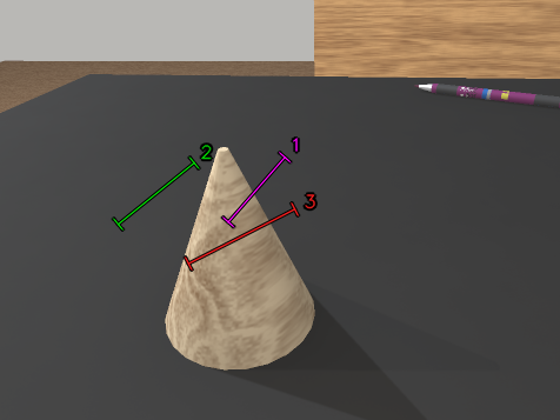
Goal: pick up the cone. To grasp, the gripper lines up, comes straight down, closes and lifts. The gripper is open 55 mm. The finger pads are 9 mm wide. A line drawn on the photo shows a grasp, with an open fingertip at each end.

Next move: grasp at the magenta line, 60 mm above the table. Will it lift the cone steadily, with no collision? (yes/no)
no
